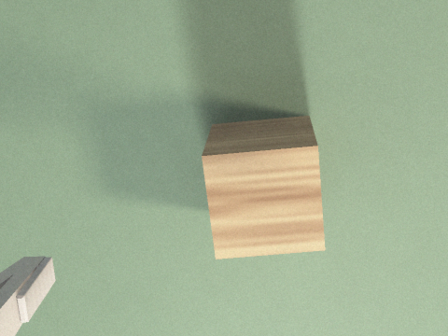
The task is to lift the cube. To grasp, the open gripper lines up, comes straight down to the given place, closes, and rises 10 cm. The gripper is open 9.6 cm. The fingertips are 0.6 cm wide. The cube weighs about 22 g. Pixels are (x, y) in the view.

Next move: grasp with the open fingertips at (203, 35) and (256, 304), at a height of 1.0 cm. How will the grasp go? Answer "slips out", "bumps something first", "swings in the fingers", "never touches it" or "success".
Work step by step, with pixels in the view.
Way in: clear.
The fingers overlap it by 2.3 cm from their tips.
Width at the pads: 3.2 cm
Once gripped, the pads press on it head-on.
Weight: about 22 g
Center of mass: (265, 183), 1.1 cm horizontally from the middle of where it's gripped
The pads can hold that.
Answer: success
